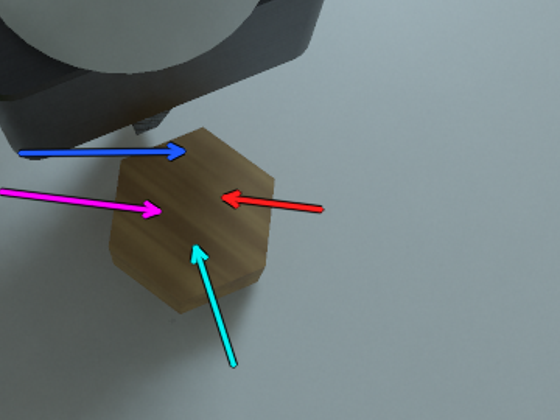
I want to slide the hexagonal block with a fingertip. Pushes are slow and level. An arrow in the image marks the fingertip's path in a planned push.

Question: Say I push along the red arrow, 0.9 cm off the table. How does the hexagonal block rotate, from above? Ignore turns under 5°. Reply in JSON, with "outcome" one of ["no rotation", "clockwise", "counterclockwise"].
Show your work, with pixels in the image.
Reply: The push goes from [320, 209] to [224, 197].
In the image, it goes mostly left.
The center of mass is at [191, 223].
The push's line passes above the center of mass.
Pushing left, above the center of mass, turns it counterclockwise.
Answer: {"outcome": "counterclockwise"}
